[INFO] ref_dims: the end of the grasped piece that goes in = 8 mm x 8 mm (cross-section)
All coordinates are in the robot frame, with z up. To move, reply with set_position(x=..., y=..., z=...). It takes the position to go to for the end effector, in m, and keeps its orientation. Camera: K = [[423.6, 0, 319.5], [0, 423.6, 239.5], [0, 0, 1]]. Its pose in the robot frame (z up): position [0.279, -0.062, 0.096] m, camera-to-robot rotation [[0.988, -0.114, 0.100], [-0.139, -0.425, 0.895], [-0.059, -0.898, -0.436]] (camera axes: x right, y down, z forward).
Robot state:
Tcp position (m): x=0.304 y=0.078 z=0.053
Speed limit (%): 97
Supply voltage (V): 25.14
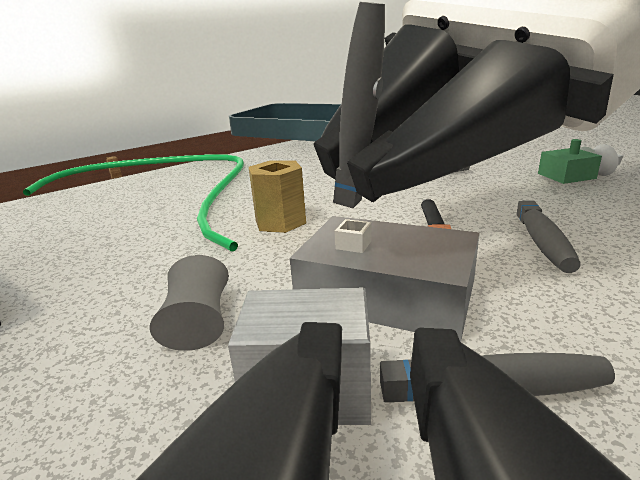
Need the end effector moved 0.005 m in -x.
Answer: set_position(x=0.299, y=0.078, z=0.053)
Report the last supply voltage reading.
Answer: 25.14 V
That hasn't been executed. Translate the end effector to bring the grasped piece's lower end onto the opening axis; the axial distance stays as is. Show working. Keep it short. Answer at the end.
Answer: Now at x=0.304 y=0.078 z=0.053
Move by x=0.002 y=0.002 z=0.000
x: 0.304 + 0.002 = 0.306
y: 0.078 + 0.002 = 0.080
z: 0.053 + 0.000 = 0.053
Answer: set_position(x=0.306, y=0.080, z=0.053)
